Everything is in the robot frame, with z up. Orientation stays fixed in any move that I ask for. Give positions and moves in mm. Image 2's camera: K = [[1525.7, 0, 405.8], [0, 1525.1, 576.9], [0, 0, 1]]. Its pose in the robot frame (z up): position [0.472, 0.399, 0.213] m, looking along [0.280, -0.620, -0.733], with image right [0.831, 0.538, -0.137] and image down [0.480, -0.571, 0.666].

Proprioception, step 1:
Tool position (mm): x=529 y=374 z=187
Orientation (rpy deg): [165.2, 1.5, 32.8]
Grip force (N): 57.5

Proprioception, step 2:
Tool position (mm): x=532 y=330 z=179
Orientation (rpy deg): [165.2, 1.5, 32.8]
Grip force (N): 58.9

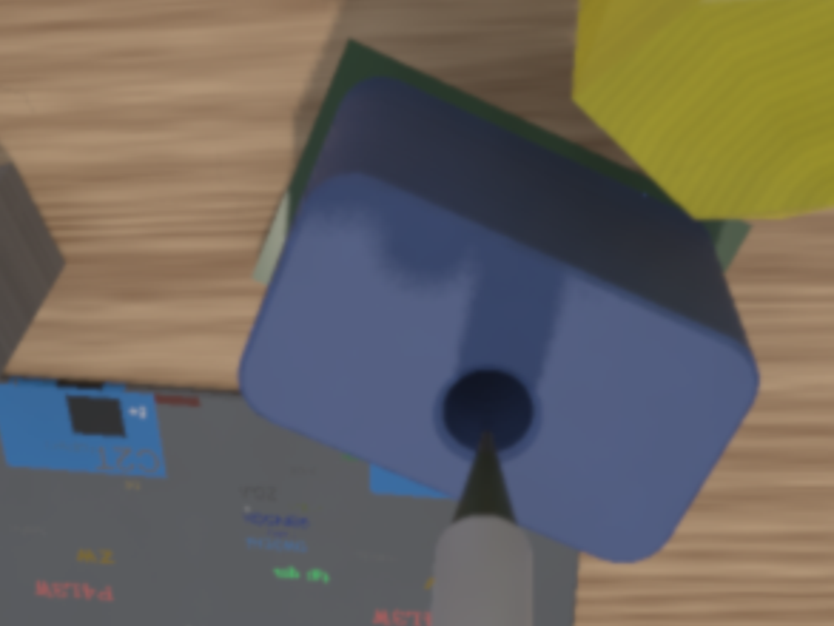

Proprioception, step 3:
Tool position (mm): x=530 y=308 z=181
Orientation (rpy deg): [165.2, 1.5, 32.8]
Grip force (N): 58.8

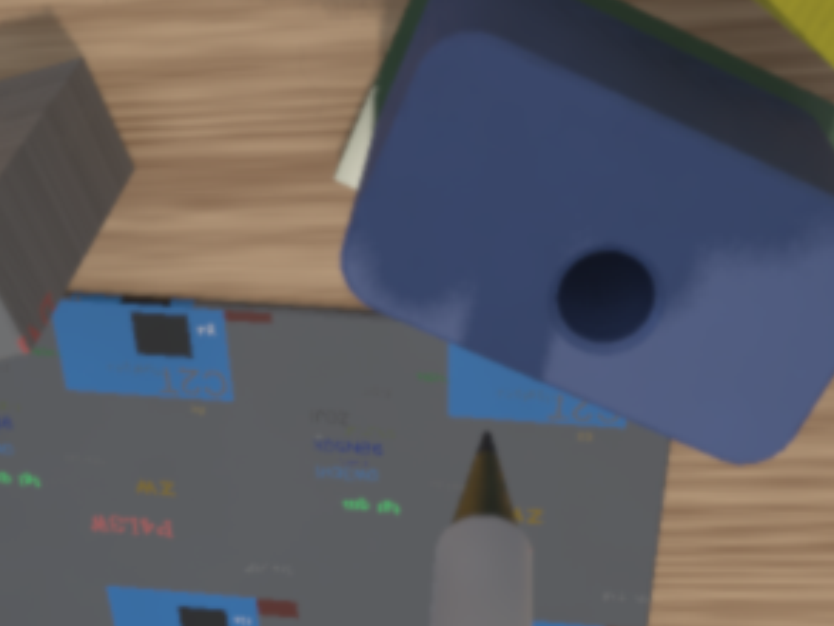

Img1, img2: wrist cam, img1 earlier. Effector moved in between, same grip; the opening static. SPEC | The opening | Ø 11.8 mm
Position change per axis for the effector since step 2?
x=-2 y=-22 z=2

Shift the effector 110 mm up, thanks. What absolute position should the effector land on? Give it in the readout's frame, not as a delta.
x=530 y=308 z=291
